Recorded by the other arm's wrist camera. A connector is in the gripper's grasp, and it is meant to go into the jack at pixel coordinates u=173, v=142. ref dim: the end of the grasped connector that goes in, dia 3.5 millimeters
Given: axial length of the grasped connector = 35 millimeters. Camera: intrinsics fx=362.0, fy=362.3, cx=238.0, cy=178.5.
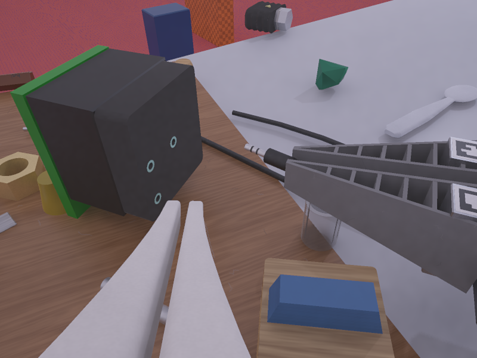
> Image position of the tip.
(245, 146)
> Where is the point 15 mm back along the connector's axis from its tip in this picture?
(269, 156)
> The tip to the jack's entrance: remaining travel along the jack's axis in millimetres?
45.4 mm
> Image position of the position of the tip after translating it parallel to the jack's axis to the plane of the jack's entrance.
(171, 129)
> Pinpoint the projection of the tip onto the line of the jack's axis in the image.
(245, 159)
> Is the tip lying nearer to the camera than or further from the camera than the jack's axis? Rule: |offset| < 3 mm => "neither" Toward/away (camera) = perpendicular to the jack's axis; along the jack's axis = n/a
Nearer
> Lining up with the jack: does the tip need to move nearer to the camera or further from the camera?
Further
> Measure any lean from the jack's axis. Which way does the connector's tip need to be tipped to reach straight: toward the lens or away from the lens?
Toward the lens, by 11.2°.
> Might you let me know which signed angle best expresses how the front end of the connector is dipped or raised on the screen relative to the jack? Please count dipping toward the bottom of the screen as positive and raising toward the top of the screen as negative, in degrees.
-8.6°
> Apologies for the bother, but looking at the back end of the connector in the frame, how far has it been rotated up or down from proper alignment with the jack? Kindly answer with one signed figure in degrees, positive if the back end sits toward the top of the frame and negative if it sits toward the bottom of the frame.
-8.6°
